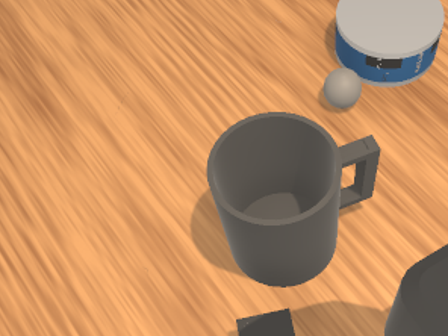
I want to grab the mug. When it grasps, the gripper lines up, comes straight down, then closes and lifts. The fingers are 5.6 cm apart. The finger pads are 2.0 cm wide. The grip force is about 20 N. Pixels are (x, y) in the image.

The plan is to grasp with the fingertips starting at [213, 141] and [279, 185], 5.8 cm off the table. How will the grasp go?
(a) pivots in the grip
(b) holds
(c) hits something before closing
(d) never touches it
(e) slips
b
